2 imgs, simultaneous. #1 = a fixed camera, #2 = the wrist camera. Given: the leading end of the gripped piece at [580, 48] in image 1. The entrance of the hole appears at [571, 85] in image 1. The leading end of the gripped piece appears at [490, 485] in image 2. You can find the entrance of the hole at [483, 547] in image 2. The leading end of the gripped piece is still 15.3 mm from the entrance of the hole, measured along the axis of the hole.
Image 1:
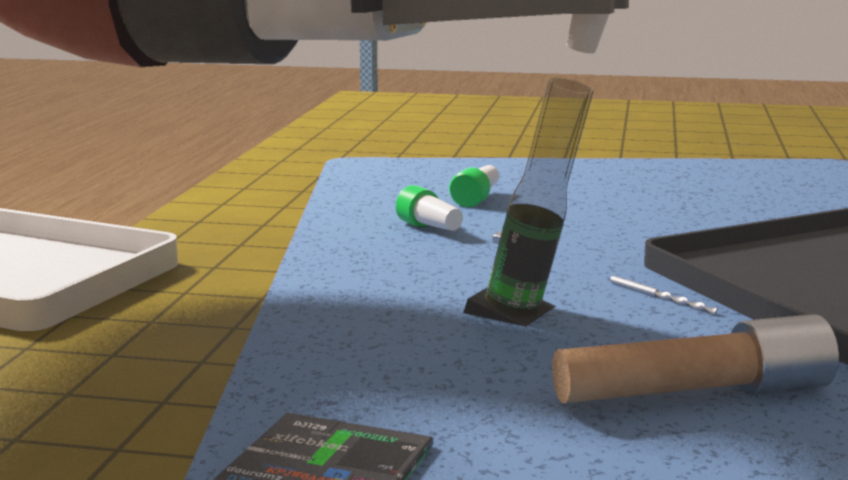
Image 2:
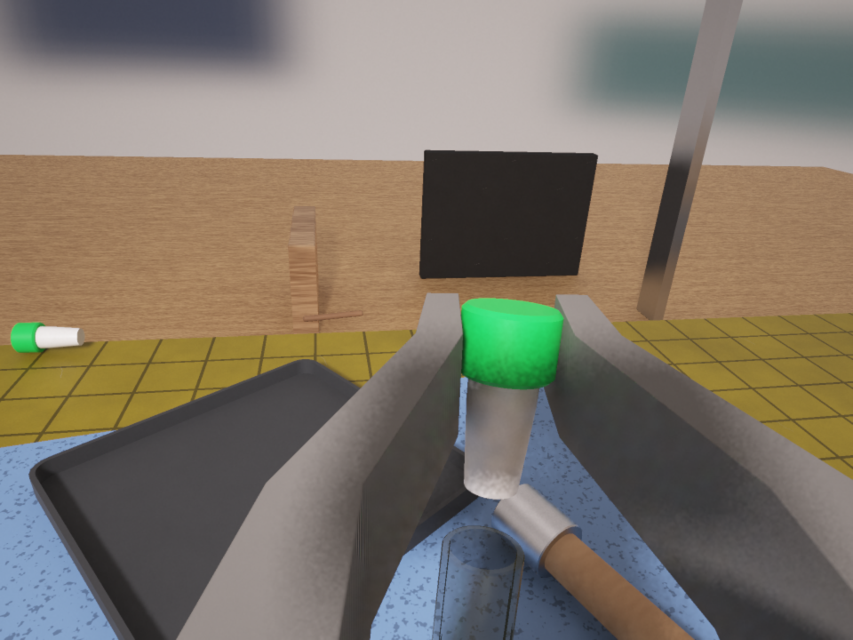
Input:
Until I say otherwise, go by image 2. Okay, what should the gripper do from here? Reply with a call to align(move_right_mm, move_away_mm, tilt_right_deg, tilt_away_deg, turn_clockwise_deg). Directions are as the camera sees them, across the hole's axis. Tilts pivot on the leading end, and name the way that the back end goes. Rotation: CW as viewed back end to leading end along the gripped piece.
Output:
align(0.0, 0.1, 0, 0, 0)
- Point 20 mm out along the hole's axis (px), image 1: [584, 37]
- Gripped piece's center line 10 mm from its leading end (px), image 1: [587, 24]
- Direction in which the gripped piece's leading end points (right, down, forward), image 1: [-0.21, 0.89, 0.41]
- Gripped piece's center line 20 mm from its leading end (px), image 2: [501, 398]
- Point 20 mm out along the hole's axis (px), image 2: [493, 465]
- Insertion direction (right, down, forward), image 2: [-0.09, 0.97, 0.21]
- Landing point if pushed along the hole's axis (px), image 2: [483, 548]
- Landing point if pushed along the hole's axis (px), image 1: [570, 85]
